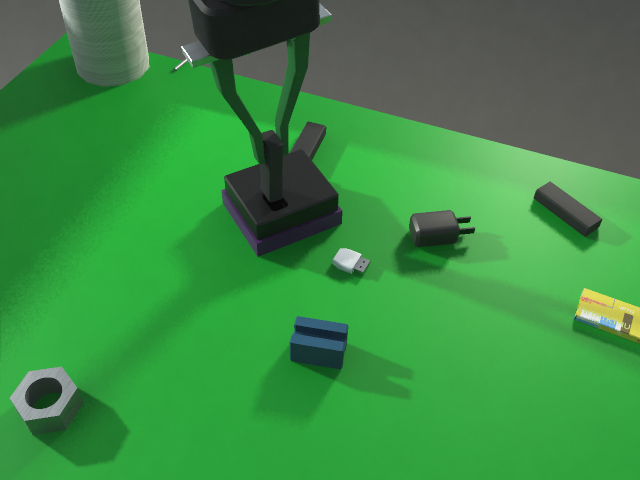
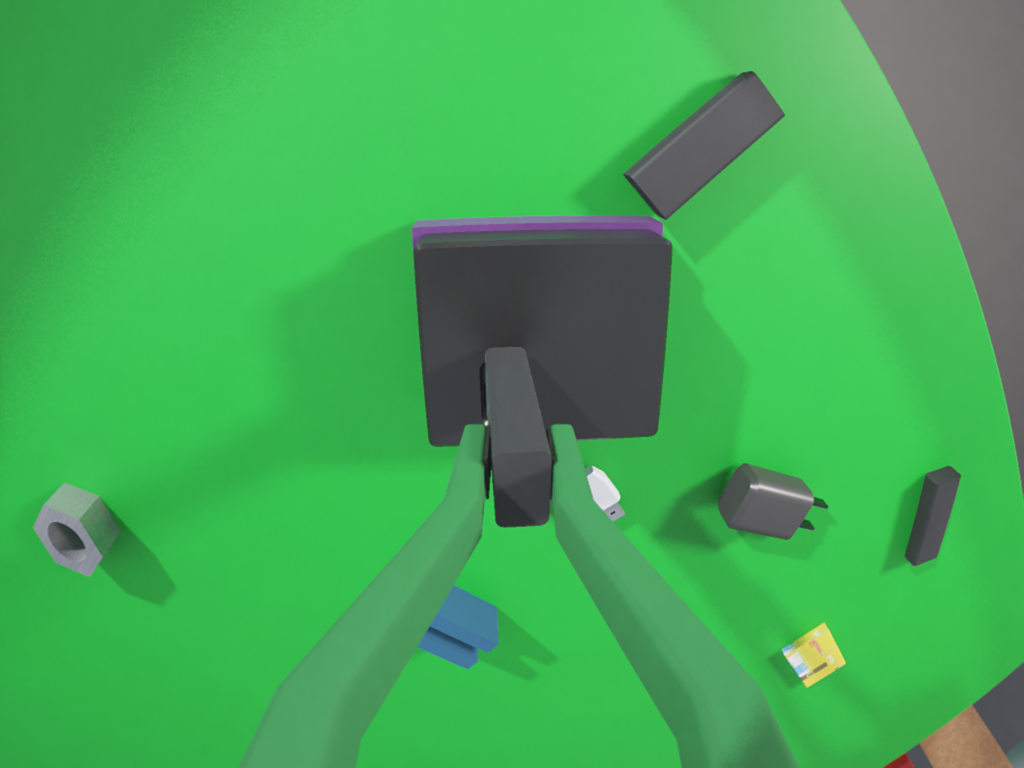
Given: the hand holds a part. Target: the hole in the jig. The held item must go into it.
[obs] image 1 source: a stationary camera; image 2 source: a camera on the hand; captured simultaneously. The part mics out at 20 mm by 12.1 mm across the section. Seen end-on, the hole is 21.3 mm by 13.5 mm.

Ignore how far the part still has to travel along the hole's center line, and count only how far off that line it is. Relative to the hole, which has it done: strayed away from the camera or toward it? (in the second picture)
toward
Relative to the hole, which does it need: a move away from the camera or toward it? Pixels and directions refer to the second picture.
away
